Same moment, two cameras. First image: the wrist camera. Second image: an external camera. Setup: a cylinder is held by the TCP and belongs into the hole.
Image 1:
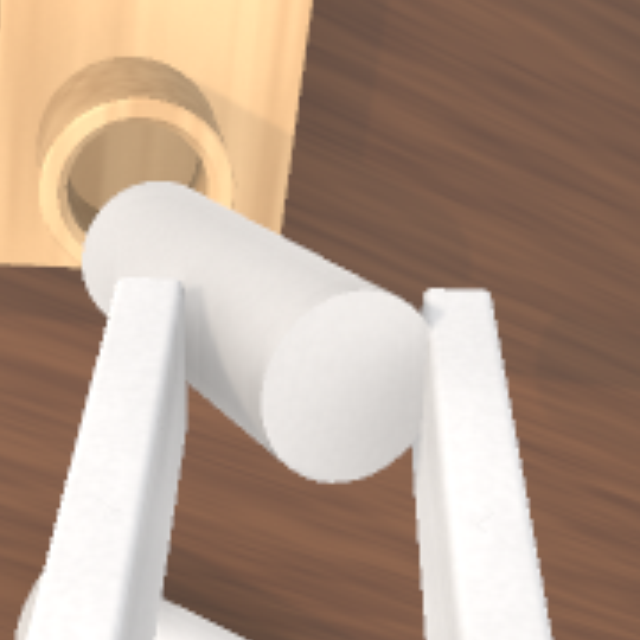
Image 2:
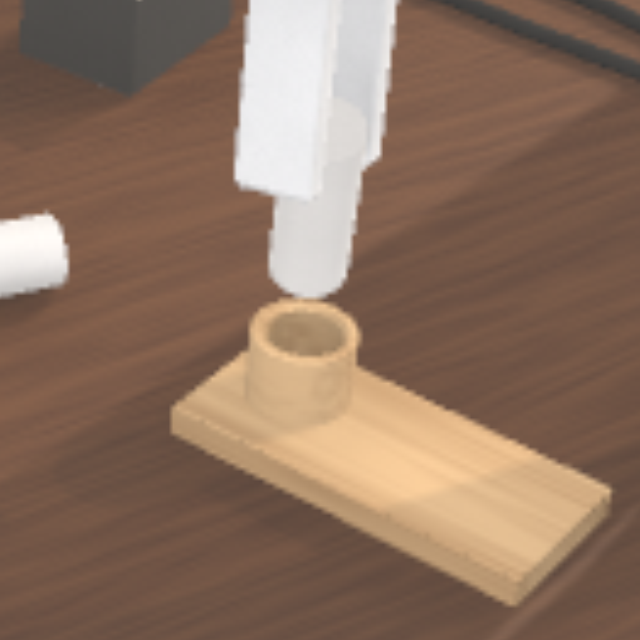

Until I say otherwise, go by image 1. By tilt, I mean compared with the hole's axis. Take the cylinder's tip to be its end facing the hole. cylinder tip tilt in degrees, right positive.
-18

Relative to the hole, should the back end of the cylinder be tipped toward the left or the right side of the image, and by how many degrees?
Toward the left side, 18 degrees

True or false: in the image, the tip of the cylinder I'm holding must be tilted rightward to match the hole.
True

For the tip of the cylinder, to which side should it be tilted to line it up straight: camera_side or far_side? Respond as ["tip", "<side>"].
["tip", "camera_side"]

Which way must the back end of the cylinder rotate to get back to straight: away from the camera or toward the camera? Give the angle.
Away from the camera, 6°

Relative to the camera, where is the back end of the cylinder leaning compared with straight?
Toward the camera

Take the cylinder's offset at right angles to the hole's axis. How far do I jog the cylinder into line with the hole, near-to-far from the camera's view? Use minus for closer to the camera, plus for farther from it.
-0.7 mm

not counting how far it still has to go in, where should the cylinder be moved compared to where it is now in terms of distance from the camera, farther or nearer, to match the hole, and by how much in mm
nearer, 0.7 mm
